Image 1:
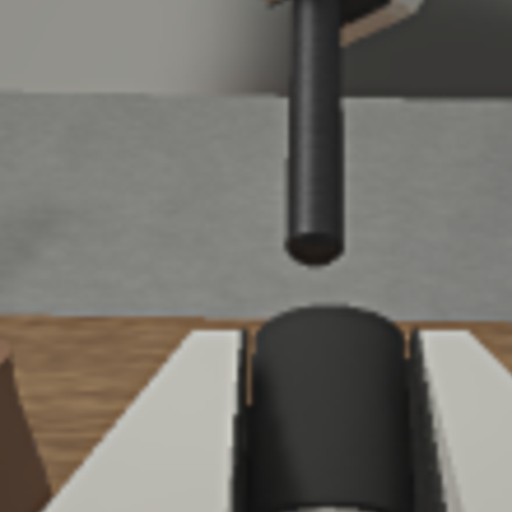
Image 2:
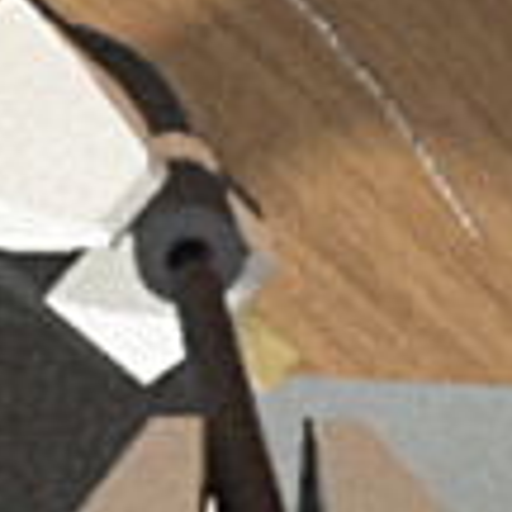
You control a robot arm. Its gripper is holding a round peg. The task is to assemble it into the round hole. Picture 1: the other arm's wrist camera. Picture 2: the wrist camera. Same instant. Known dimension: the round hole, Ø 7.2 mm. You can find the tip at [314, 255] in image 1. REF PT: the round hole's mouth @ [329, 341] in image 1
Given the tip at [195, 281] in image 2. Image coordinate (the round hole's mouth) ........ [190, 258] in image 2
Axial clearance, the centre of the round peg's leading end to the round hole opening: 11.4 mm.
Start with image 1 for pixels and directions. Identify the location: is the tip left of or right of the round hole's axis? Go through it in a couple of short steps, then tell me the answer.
Tip at [314, 255], round hole at [329, 341]
Gap along the axis ≈ 11.4 mm
Pushed straight in, it lands at [314, 345]
Its miss has a component of 15.3 px left
Scale that way ≈ 9.34 px/mm
Offset = 15.3 / 9.34 = 1.6 mm
=> left
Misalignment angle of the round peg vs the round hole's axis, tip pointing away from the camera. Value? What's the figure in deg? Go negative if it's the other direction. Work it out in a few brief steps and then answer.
Tip at [314, 255]
30 mm back along its center line: [316, 62]
If it were straight, that would be at [315, 62]
The difference has a component of 0.4 px farther from the camera
At about 5.23 px/mm, that's 0.4 / 5.23 = 0.1 mm
Its rear end leans asin(0.1 / 30) = 0° that way
=> 0
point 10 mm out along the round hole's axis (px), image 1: [329, 261]
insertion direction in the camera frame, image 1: [-0.02, 0.80, -0.60]
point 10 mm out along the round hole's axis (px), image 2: [197, 289]
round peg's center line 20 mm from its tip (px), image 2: [212, 355]
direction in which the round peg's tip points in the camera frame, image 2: [-0.09, -0.41, 0.91]
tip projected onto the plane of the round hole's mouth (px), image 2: [187, 246]
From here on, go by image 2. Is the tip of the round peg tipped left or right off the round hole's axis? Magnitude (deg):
0 degrees
